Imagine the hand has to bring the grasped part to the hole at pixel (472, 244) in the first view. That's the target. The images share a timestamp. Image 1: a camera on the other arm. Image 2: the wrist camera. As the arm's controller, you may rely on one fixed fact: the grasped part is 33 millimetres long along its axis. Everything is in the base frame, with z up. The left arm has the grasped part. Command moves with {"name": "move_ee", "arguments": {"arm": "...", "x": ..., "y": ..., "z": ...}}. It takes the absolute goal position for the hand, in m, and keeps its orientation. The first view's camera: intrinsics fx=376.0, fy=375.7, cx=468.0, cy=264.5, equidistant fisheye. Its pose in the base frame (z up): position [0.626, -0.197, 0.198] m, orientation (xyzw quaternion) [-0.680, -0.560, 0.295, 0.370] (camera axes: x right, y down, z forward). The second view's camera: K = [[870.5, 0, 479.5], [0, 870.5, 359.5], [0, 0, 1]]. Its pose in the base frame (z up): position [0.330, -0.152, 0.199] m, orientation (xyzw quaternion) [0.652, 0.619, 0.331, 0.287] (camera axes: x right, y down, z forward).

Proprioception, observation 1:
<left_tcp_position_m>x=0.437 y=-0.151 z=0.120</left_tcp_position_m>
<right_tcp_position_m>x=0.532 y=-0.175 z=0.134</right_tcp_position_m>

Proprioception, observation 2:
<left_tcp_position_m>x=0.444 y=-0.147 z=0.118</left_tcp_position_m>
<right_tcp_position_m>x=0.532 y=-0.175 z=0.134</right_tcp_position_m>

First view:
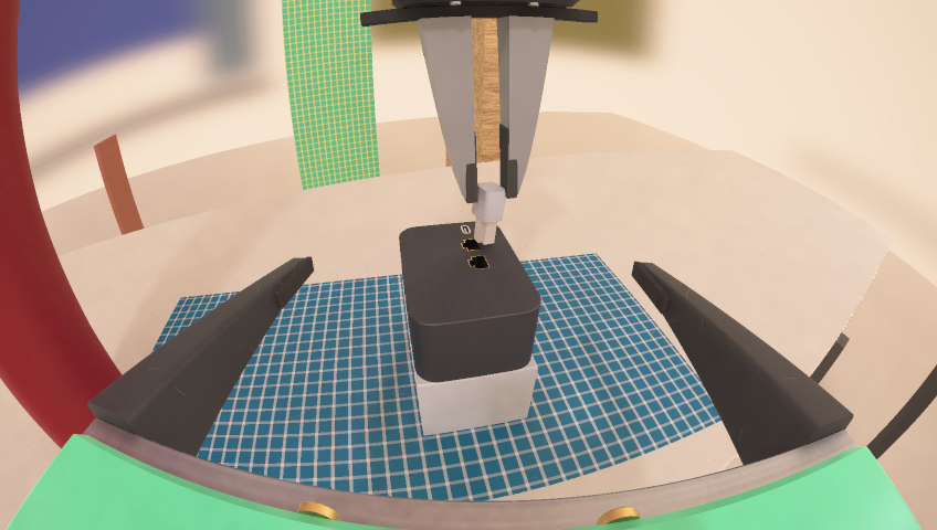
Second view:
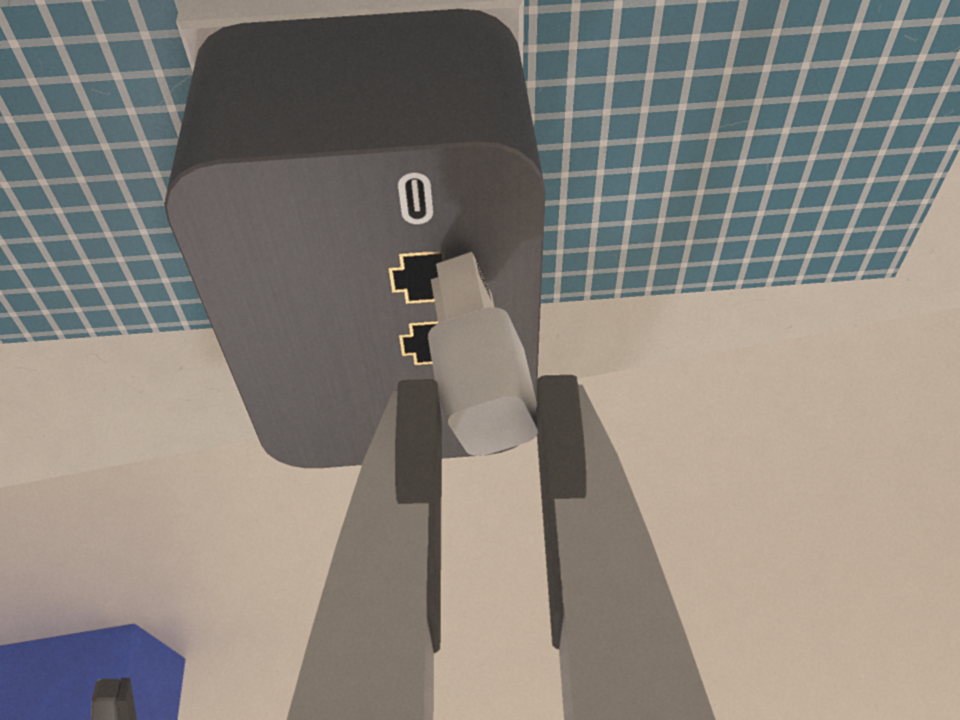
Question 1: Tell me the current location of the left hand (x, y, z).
x=0.444 y=-0.147 z=0.118
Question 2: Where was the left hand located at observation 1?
x=0.437 y=-0.151 z=0.120
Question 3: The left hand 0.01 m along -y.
{"name": "move_ee", "arguments": {"arm": "left", "x": 0.444, "y": -0.157, "z": 0.118}}
